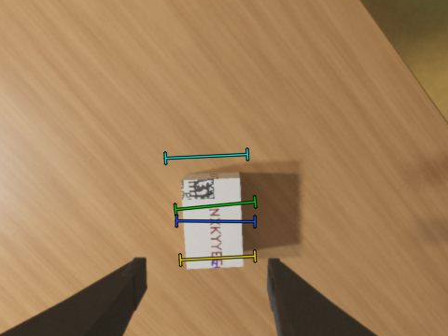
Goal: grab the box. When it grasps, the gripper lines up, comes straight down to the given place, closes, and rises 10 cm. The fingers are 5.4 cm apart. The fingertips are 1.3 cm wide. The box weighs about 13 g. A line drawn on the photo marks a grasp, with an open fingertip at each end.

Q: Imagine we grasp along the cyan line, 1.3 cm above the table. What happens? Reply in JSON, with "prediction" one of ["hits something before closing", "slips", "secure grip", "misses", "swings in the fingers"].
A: {"prediction": "misses"}
